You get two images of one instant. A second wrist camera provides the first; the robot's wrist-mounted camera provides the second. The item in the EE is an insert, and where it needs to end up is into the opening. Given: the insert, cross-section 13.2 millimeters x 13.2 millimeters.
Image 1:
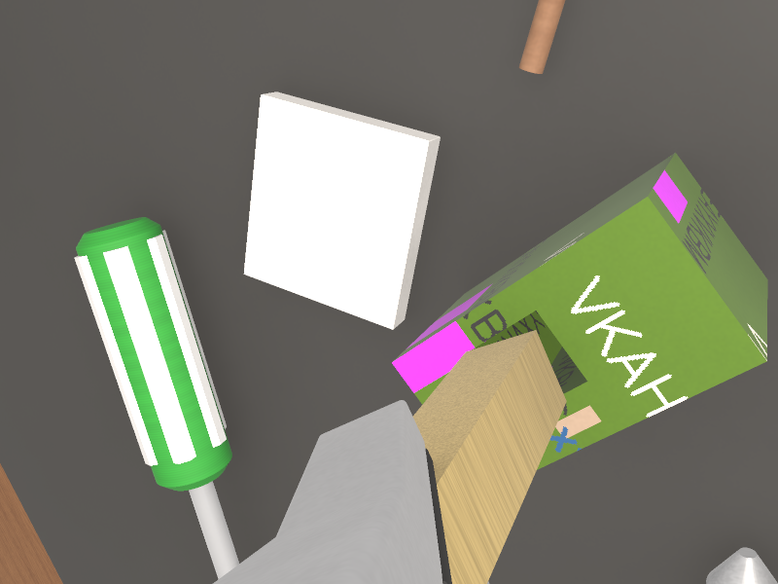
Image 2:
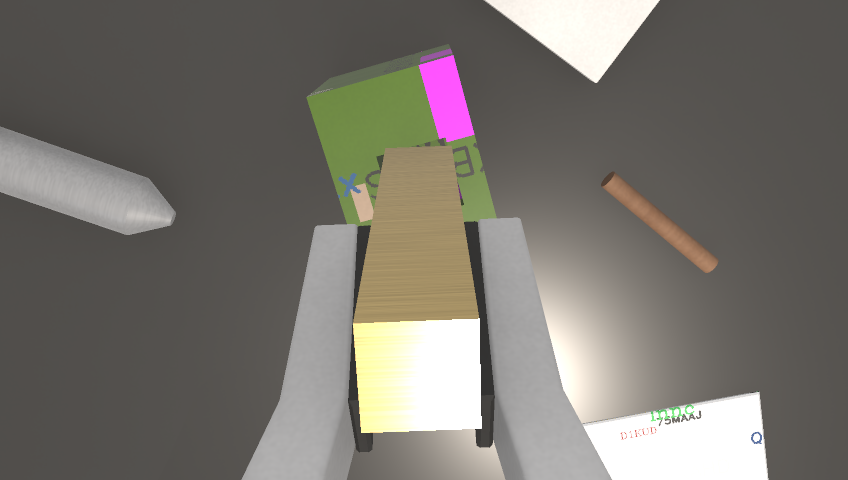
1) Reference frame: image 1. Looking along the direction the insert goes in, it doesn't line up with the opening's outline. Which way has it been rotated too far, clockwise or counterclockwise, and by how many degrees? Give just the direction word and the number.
clockwise 14
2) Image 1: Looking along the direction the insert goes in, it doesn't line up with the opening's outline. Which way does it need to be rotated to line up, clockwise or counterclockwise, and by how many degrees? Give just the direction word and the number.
counterclockwise 14
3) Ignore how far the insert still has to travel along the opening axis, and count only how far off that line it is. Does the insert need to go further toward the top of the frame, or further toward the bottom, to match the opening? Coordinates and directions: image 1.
Further toward the top
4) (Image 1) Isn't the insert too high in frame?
No
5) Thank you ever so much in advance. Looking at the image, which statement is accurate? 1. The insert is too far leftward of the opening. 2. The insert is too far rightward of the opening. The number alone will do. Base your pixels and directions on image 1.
1
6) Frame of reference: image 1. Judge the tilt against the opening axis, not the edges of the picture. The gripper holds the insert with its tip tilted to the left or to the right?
The tip is tilted to the left.
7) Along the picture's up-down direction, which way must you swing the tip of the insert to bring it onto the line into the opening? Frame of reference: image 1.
Upward
